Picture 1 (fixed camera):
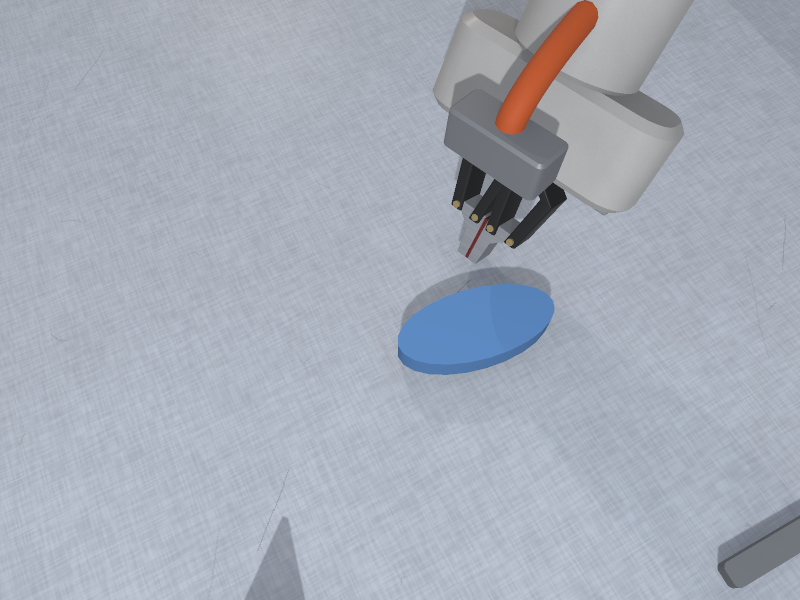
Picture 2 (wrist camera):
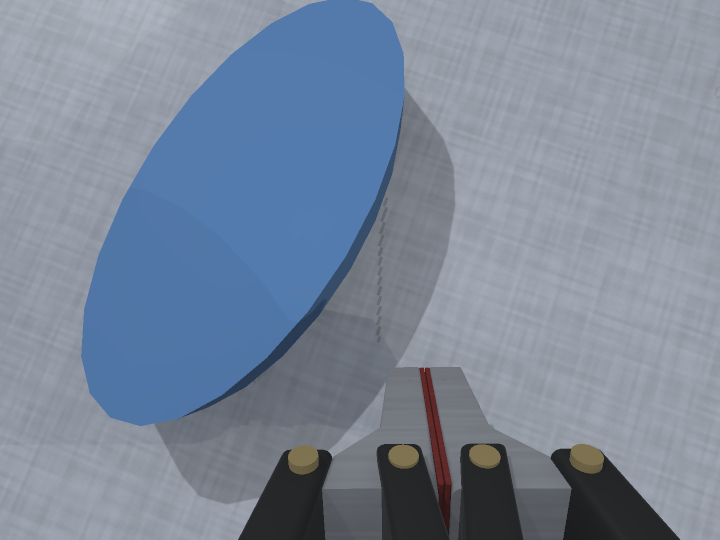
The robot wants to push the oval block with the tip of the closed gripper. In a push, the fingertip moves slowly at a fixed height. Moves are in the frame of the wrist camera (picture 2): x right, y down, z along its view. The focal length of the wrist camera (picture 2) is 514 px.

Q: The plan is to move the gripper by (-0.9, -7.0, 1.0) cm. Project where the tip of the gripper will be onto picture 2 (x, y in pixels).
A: (377, 92)

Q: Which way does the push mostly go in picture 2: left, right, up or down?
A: up

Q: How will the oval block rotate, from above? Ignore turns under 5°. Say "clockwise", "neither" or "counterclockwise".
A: counterclockwise

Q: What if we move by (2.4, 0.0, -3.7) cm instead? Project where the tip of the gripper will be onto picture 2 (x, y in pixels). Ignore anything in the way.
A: (627, 478)
